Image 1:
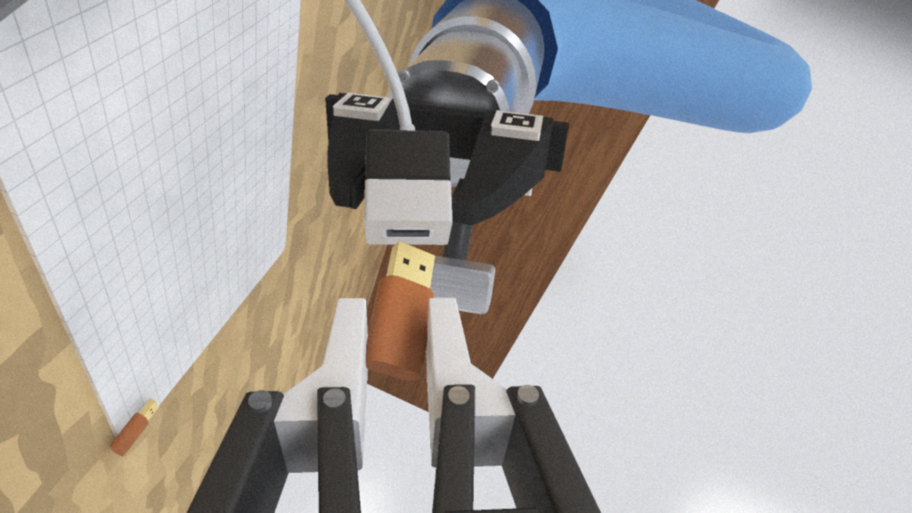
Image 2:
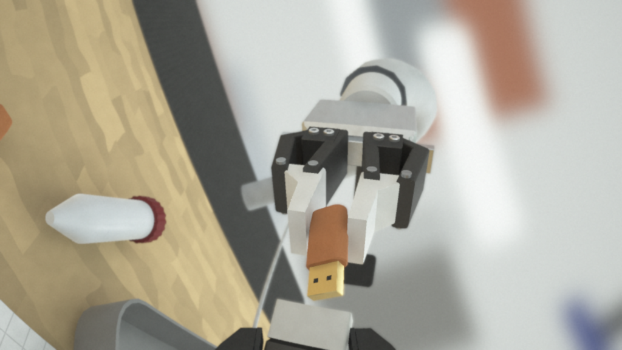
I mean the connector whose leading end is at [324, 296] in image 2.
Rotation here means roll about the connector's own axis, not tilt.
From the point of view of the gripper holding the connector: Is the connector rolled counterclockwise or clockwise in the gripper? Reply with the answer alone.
Clockwise

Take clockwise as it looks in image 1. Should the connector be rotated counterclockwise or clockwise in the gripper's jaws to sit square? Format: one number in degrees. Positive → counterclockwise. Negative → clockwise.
26

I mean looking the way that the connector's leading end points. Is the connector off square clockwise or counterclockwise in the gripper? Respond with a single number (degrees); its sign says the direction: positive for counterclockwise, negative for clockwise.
-26
